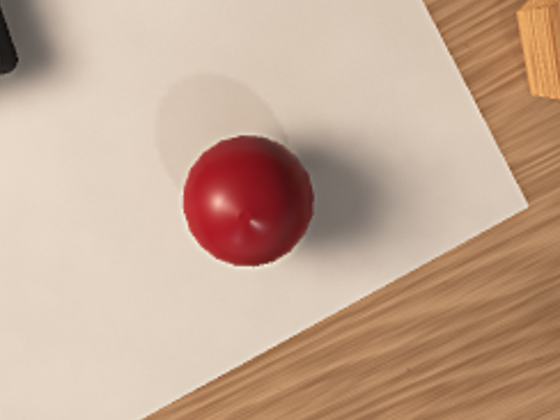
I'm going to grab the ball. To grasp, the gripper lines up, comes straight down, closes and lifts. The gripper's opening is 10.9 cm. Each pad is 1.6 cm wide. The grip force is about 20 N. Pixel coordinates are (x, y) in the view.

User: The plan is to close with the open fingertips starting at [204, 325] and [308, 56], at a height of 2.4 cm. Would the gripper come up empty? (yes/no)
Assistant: no
